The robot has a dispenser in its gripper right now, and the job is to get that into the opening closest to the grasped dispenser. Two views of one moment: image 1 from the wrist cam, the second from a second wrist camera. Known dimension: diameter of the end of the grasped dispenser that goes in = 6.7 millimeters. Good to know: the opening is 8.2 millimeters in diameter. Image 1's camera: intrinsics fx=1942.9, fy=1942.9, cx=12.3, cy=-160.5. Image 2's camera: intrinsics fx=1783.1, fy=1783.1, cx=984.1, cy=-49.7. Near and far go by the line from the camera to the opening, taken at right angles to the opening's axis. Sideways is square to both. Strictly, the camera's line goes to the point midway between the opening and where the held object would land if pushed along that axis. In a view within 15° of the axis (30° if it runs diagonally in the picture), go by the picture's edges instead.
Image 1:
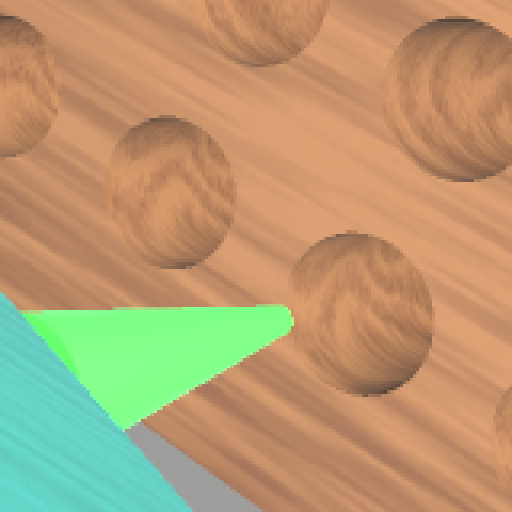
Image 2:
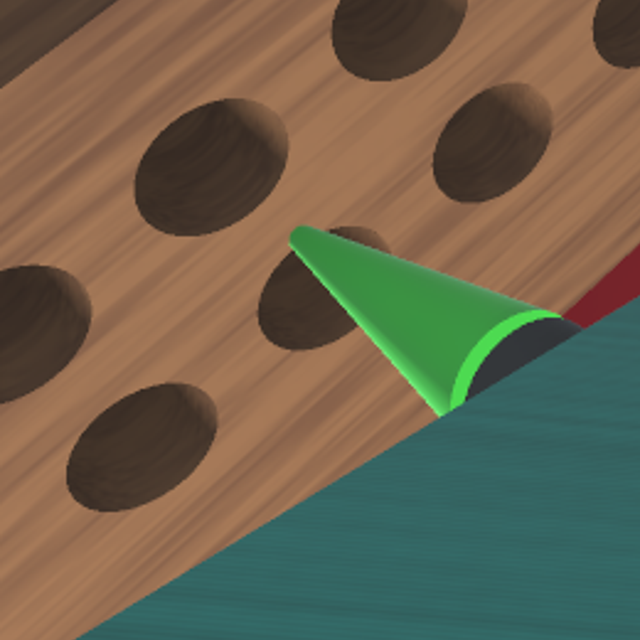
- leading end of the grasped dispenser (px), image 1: [281, 319]
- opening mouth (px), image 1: [357, 313]
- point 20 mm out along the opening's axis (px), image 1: [168, 371]
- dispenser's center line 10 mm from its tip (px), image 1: [149, 357]
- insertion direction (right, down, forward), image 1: [0.55, 0.08, 0.83]
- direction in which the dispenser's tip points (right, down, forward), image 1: [0.68, 0.01, 0.73]
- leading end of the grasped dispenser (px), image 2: [301, 237]
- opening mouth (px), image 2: [213, 168]
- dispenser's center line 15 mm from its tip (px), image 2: [473, 353]
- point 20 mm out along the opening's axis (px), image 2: [412, 379]
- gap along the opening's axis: 8 mm
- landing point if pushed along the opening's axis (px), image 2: [228, 161]
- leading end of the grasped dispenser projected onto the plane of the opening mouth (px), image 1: [347, 300]

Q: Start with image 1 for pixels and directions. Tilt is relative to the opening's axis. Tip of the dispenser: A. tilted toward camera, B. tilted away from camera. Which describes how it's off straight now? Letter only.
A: A

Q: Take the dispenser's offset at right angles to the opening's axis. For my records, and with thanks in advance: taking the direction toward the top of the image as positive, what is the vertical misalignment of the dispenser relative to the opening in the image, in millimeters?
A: +1 mm

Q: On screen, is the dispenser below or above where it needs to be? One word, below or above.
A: above

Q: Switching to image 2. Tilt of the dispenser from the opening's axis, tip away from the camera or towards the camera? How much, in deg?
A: away, 7°

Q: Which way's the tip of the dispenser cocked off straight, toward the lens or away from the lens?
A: Away

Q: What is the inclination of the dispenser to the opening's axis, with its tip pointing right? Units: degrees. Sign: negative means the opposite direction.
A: -7
